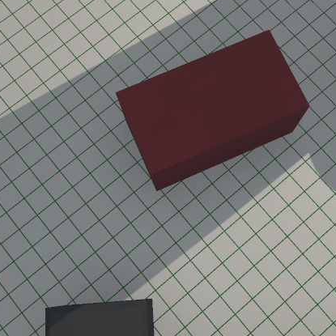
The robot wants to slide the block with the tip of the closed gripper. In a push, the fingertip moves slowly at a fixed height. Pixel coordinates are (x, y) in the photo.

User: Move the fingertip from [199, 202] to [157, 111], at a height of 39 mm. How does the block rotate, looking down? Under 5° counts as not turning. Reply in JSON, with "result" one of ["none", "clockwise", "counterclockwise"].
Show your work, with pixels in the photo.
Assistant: In the photo, it goes mostly up.
The center of mass is at [210, 113]. Projected to the push's height, it's at [211, 106].
The push's line passes left of the center of mass.
Pushing up, left of the center of mass, turns it clockwise.
Answer: {"result": "clockwise"}
